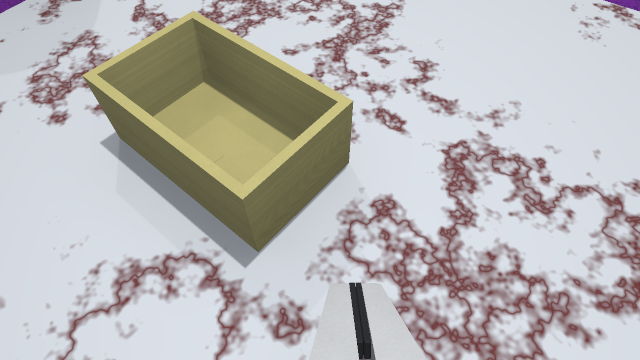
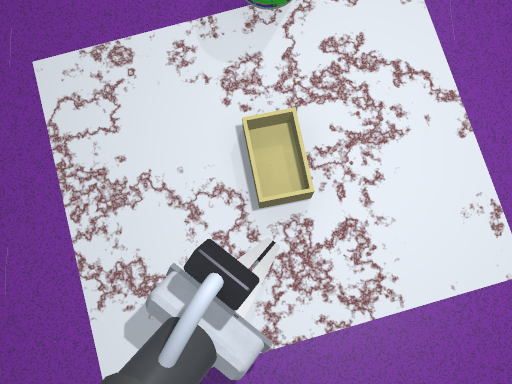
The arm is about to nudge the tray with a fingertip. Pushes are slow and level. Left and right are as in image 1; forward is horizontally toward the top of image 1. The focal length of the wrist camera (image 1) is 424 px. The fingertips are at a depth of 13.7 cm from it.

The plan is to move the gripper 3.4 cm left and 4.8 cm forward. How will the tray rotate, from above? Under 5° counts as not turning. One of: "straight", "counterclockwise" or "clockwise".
straight

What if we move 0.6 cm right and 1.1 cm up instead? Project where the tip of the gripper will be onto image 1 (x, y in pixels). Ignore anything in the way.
[377, 276]

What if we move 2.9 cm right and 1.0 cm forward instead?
[439, 259]

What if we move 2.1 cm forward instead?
[352, 231]

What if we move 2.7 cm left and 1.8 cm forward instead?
[276, 239]

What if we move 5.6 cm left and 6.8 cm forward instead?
[213, 132]

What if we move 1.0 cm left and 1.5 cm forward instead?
[323, 248]
